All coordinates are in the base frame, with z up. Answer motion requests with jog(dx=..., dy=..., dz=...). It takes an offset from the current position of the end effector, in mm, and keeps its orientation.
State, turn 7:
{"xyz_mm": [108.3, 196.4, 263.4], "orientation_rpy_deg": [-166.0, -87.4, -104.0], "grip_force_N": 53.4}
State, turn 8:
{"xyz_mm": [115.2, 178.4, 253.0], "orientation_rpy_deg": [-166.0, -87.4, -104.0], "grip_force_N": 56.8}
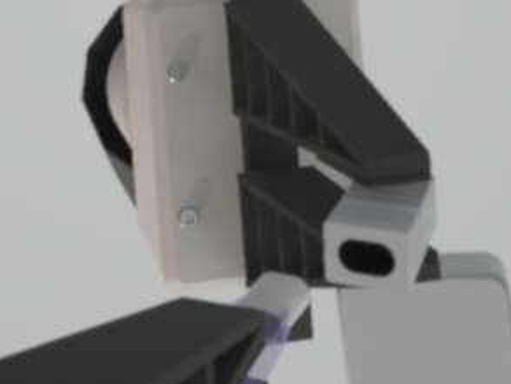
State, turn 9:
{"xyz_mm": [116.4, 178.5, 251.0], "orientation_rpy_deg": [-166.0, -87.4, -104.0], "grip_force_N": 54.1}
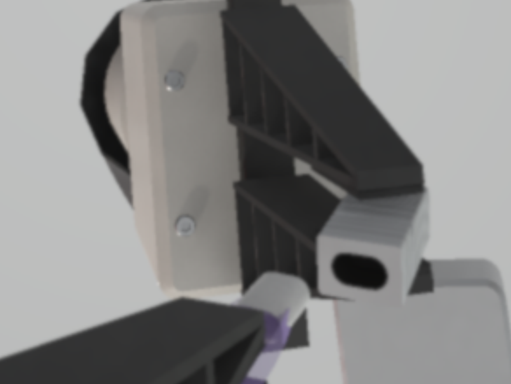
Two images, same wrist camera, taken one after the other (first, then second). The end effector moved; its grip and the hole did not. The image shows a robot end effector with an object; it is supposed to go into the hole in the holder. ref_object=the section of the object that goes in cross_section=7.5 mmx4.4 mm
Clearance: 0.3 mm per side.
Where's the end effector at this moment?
[116.4, 178.5, 251.0]
